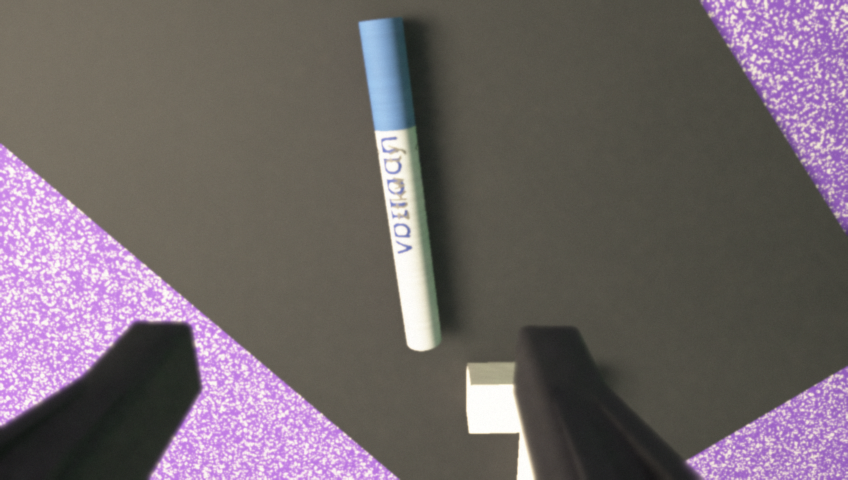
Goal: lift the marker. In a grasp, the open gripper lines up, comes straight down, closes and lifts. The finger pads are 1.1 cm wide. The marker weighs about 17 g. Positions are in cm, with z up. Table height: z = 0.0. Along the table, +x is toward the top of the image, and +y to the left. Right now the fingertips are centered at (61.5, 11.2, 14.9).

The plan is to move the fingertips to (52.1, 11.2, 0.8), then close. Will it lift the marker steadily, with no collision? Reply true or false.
false
